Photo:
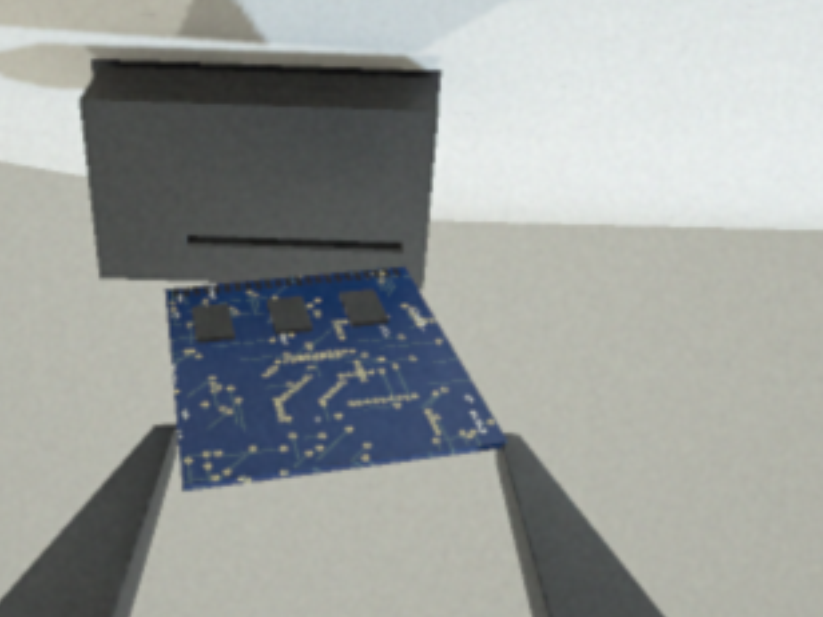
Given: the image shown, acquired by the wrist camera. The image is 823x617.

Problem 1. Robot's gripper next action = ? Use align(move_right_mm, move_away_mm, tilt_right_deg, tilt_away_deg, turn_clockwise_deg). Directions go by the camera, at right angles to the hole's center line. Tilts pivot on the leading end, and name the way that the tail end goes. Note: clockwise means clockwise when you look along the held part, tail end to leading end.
align(0.4, 7.9, -12, 7, 1)
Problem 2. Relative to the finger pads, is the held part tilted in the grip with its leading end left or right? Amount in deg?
Left, 13 degrees
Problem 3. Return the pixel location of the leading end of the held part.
x=287, y=280
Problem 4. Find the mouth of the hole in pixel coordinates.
x=293, y=243
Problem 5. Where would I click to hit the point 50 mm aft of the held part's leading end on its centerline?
x=340, y=435
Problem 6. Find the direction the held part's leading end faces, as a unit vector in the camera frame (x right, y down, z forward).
[-0.21, -0.40, 0.89]
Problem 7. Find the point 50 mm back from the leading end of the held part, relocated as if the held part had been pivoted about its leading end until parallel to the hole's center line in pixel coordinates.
x=267, y=464
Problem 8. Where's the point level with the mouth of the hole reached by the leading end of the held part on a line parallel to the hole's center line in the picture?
x=295, y=214
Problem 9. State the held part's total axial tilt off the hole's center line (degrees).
14 degrees
